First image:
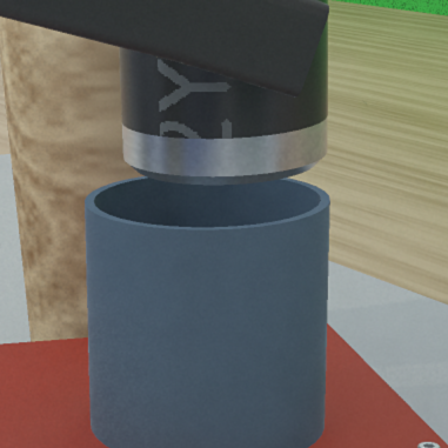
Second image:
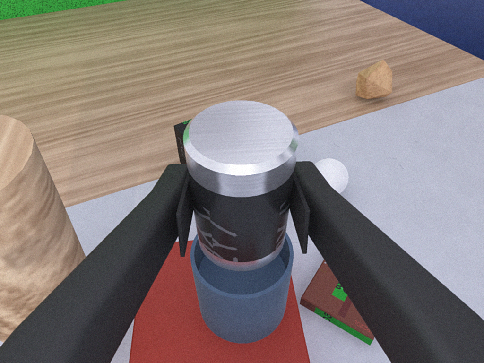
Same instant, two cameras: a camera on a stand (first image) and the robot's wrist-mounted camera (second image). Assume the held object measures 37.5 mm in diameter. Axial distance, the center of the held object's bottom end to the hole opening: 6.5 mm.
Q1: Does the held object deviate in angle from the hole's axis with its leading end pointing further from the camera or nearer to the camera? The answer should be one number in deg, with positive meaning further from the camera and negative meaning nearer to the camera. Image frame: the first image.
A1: 1
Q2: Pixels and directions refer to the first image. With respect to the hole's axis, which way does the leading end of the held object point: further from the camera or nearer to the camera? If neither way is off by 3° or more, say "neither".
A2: neither
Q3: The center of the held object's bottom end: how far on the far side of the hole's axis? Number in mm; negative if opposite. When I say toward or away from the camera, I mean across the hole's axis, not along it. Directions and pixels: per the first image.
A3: 0.6
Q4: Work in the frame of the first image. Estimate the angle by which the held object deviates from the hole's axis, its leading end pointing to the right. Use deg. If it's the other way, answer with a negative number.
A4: 1
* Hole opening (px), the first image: [206, 198]
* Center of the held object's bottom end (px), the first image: [224, 163]
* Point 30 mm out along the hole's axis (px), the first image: [206, 36]
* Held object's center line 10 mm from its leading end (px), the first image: [223, 109]
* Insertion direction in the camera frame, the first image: [0.03, 0.95, 0.31]
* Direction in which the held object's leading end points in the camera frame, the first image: [0.06, 0.95, 0.31]
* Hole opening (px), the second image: [241, 250]
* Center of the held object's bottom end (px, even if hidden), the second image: [241, 235]
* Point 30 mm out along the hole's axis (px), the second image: [241, 205]
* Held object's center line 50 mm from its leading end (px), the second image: [241, 147]
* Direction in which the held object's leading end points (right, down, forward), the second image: [0.00, 0.70, 0.72]
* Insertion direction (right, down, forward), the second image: [0.01, 0.71, 0.70]
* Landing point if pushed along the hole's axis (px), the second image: [241, 244]
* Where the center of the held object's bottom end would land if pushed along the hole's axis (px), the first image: [224, 197]
